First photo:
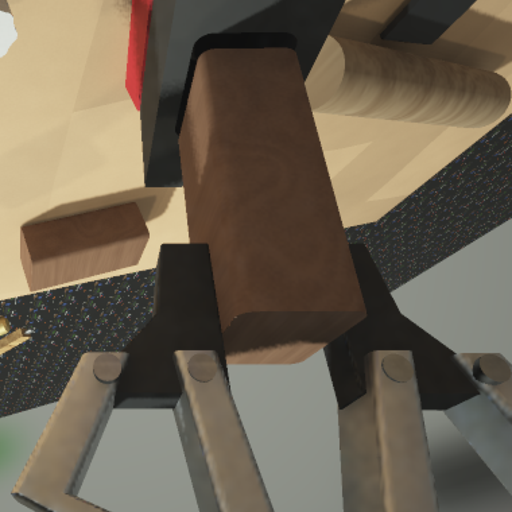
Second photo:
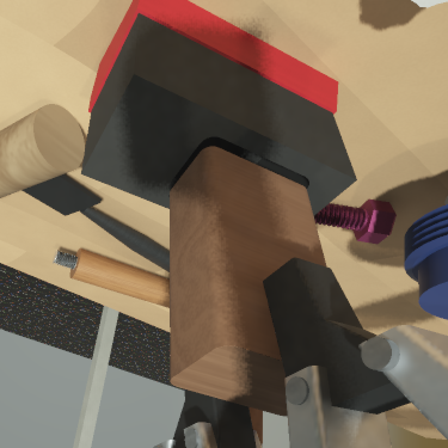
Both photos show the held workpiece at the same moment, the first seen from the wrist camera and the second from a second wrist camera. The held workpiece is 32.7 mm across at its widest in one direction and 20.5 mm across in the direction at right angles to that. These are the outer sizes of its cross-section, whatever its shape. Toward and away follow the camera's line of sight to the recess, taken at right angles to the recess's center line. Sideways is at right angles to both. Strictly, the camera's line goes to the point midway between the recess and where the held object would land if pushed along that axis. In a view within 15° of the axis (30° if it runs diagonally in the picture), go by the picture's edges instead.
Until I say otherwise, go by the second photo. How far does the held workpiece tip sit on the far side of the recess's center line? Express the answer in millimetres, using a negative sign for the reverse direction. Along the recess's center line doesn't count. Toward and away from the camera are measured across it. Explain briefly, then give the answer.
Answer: The second photo: tip at [236, 193], recess at [237, 186]
The first photo: tip at [231, 103], recess at [229, 91]
Let g be the gap along the axis, d the offset away from the second photo's camera, and s the offset to the right in the second photo
s ≈ -0.5 mm
In the second photo it looks 1.9 mm out along the axis: 0.67 g + 0.74 d = 1.9
In the first photo it looks 2.7 mm out along the axis: 0.75 g - 0.26 d - 0.61 s = 2.7
Solving: g = 3.1 mm, d = -0.2 mm
Final answer: -0.2

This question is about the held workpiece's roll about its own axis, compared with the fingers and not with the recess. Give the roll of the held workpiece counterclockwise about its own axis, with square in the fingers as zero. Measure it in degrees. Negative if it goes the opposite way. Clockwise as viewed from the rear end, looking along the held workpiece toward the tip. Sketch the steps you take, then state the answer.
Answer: Across its tip, its midline runs from [184, 171] to [284, 214]
Square in the fingers, that would run from [184, 171] to [284, 214]
So it's rolled about 0°
Final answer: 0

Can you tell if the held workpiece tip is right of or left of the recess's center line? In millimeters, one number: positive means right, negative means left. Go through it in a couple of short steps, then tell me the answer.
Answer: Tip at [236, 193], recess at [237, 186]
Gap along the axis ≈ 3.1 mm
Pushed straight in, it lands at [235, 185]
Its miss has a component of 2.0 px left
Scale that way ≈ 3.82 px/mm
Offset = 2.0 / 3.82 = 0.5 mm
Final answer: -0.5

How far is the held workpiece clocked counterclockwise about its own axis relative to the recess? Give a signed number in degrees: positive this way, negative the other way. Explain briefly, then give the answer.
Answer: Across its tip, its midline runs from [184, 171] to [284, 214]
Matched to the recess, that would run from [184, 171] to [284, 214]
So it's rolled about 0°
Final answer: 0
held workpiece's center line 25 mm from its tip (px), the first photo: [247, 194]
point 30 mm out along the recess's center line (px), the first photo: [248, 201]
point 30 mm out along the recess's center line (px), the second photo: [249, 271]
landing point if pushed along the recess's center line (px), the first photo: [229, 93]
